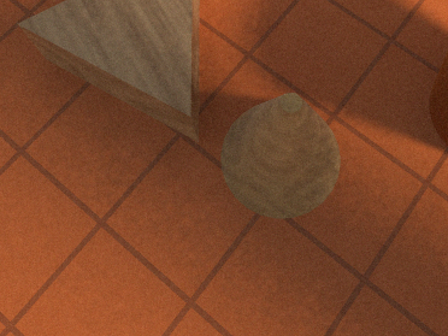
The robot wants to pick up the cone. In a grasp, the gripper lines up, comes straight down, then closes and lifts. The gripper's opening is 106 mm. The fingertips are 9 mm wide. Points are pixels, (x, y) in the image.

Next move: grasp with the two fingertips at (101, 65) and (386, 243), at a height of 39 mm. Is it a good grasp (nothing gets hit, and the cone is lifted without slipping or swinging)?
No.
